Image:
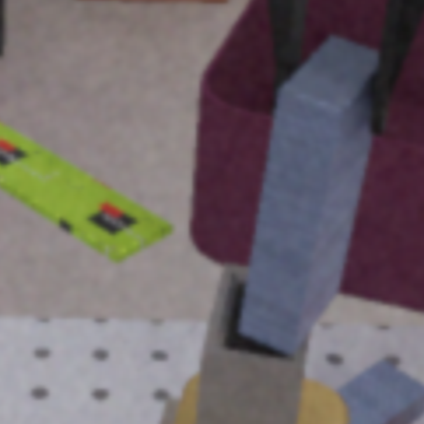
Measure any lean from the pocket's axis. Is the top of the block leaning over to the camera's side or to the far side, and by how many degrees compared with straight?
To the camera's side, 4 degrees.

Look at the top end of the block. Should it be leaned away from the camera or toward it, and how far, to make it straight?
Away from the camera, 4 degrees

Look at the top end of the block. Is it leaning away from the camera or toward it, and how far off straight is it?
Toward the camera, 4 degrees

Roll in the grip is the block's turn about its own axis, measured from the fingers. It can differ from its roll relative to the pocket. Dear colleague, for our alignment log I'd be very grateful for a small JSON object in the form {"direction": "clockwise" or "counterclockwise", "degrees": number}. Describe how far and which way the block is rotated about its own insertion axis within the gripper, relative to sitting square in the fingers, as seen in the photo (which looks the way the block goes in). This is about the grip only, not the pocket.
{"direction": "clockwise", "degrees": 13}

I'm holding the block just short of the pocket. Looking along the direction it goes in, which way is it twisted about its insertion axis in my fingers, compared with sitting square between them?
Clockwise

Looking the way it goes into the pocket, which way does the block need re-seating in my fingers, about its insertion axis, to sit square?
Counterclockwise

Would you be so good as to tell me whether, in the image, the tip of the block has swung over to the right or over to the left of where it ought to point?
It has swung 3° over to the left.

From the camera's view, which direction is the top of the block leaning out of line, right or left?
Right

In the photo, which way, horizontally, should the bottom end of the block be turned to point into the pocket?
Right

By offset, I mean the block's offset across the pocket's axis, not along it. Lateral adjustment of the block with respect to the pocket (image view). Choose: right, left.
Left

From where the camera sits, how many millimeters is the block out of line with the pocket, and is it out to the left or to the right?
5.1 mm, to the right

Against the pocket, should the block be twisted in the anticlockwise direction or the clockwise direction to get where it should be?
anticlockwise

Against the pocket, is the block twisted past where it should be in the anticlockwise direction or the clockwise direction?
clockwise

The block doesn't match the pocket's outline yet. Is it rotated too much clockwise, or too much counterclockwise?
It's rotated too much clockwise.
